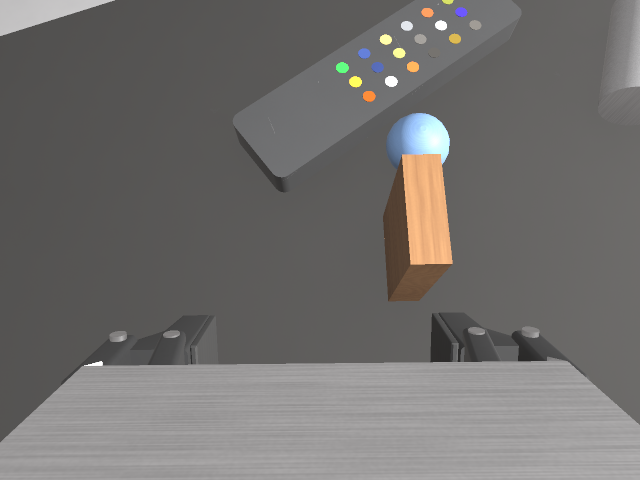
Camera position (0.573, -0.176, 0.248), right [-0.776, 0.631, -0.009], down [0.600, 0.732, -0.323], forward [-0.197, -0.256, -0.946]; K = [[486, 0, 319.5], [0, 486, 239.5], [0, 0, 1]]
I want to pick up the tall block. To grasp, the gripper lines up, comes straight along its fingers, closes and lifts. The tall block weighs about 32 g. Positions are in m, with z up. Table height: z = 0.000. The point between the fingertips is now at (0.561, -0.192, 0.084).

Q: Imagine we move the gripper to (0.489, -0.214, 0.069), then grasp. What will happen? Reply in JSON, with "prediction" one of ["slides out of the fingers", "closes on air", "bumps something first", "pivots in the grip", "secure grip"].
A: {"prediction": "secure grip"}
